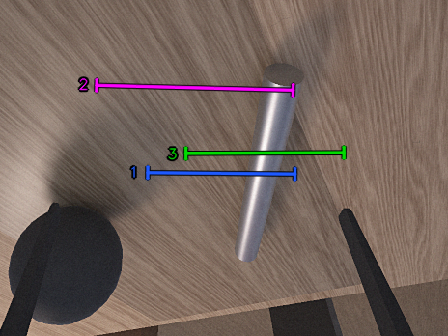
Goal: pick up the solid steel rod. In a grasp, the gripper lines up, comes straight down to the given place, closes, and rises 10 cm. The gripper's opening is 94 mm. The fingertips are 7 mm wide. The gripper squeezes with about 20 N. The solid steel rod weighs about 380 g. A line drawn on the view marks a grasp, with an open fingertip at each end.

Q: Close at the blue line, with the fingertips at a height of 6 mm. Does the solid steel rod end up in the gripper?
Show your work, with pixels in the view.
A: Open fingertips: (147, 172) and (294, 173)
Way in: clear.
The fingers overlap it by 12 mm from their tips.
Width at the pads: 19 mm
Once gripped, the pads press on it about 5° from head-on.
Weight: about 380 g
Center of mass: (259, 185), 9 mm horizontally from the middle of where it's gripped
The pads can hold that.
Answer: Yes.
